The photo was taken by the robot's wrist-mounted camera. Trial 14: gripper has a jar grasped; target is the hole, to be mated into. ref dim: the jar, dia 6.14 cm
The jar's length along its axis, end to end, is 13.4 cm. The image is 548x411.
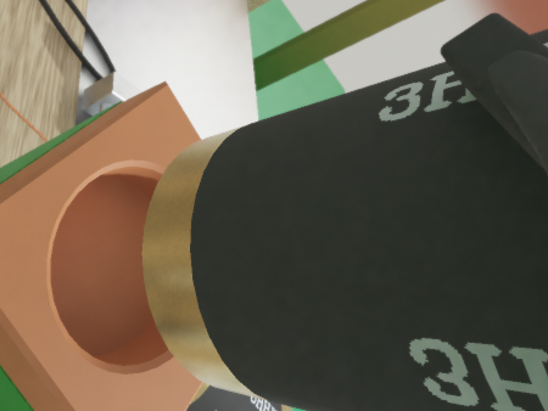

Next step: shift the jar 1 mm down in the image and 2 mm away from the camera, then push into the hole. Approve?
Yes. It's already straight, so go ahead.

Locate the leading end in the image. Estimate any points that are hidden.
[234, 251]

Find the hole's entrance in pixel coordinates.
[142, 258]

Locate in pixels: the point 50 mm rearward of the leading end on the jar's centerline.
[426, 241]

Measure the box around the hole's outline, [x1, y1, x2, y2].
[53, 165, 211, 366]

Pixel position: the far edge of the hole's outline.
[211, 255]

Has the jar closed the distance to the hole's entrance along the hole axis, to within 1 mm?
No

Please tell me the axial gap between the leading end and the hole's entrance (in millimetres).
46 mm

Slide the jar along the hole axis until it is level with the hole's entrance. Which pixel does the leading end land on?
[136, 256]

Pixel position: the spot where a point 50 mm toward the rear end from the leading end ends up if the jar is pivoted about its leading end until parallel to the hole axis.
[426, 241]
